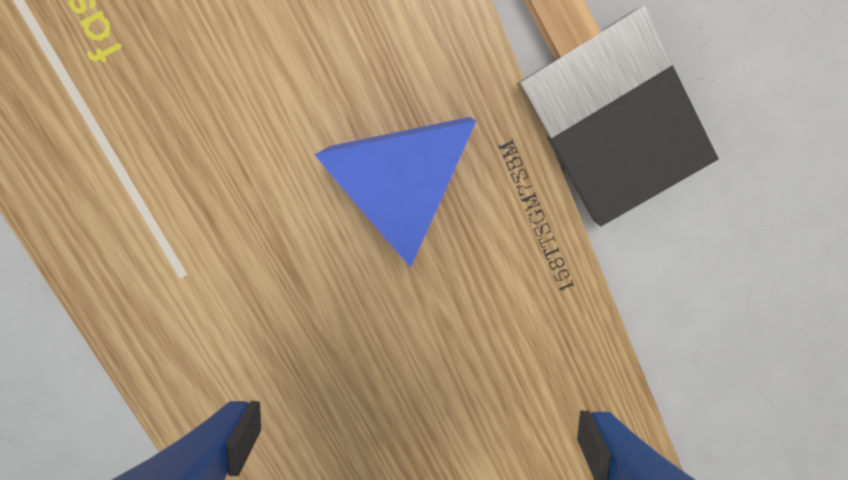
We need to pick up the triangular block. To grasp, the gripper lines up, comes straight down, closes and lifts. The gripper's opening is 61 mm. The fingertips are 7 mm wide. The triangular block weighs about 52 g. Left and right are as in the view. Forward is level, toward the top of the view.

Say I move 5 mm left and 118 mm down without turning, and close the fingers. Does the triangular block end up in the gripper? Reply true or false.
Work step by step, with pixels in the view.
Open fingertips: [332, 249] and [488, 253]
Their height above the table: 38 mm
Way in: clear.
Between the pads: nothing. They close 3 mm short of it.
Answer: false
